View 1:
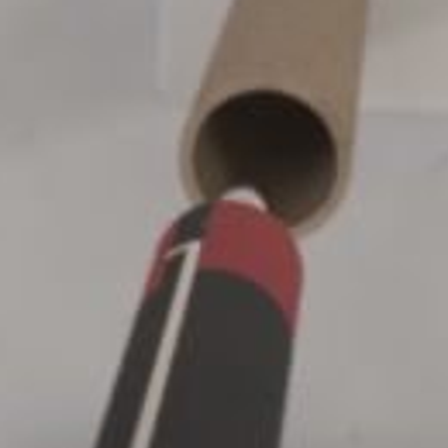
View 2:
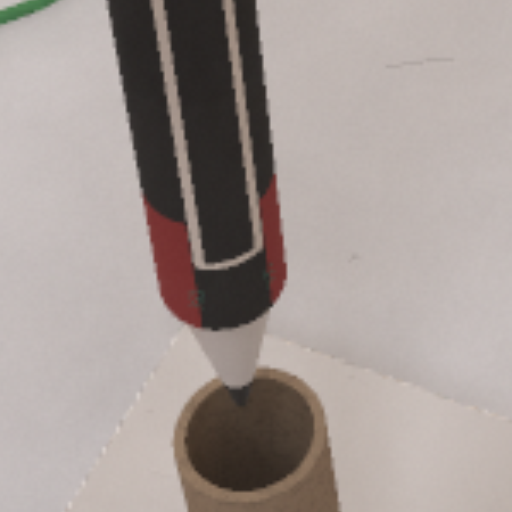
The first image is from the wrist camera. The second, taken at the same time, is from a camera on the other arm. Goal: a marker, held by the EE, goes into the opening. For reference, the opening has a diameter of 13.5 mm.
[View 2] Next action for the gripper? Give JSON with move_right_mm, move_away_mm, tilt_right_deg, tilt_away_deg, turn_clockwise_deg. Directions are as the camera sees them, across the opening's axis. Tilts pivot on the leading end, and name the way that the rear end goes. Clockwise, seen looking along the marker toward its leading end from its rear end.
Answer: {"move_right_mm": 0.2, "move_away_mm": 1.2, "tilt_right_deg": -2, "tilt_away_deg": 1, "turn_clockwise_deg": 0}
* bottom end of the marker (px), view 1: (247, 190)
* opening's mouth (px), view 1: (265, 161)
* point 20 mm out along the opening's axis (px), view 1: (250, 223)
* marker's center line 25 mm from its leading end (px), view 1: (225, 286)
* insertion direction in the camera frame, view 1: [0.01, -0.42, 0.91]
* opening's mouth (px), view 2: (249, 433)
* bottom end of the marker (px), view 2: (241, 401)
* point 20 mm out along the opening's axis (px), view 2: (227, 321)
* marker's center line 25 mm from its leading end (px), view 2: (219, 255)
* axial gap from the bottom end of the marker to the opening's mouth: 7.8 mm
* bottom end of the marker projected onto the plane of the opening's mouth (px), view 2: (249, 443)
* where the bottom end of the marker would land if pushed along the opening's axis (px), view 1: (252, 167)
